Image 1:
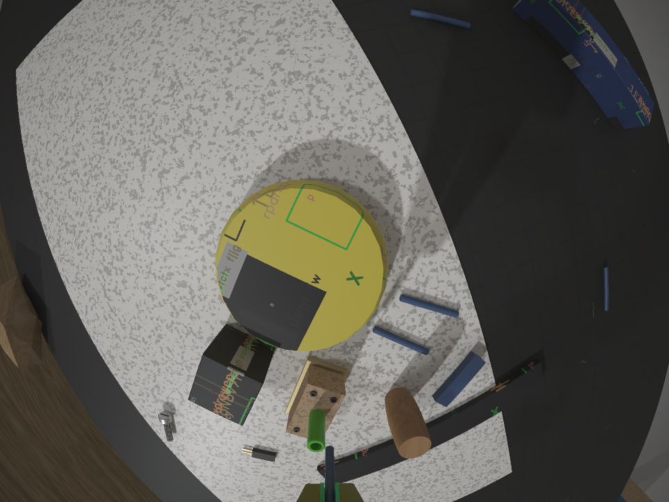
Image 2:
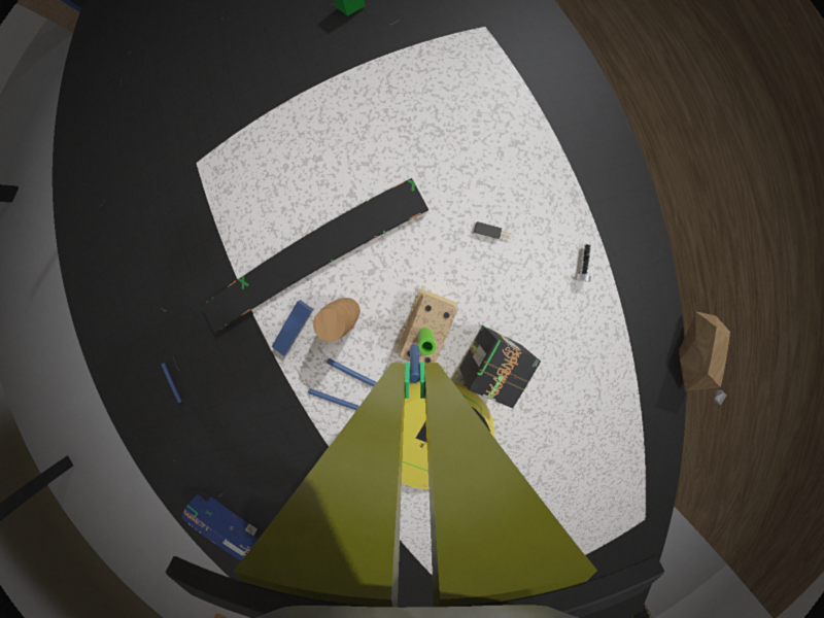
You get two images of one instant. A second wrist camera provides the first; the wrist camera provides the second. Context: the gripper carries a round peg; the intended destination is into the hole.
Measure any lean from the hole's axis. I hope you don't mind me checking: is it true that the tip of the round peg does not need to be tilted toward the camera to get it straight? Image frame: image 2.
Yes

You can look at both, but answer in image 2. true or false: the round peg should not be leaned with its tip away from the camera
false

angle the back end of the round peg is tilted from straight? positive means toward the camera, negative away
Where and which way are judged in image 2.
-2°

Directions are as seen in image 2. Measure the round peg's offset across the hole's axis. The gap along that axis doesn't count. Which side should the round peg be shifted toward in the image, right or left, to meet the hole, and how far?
Right, 7.2 mm

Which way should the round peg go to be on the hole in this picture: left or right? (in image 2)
right
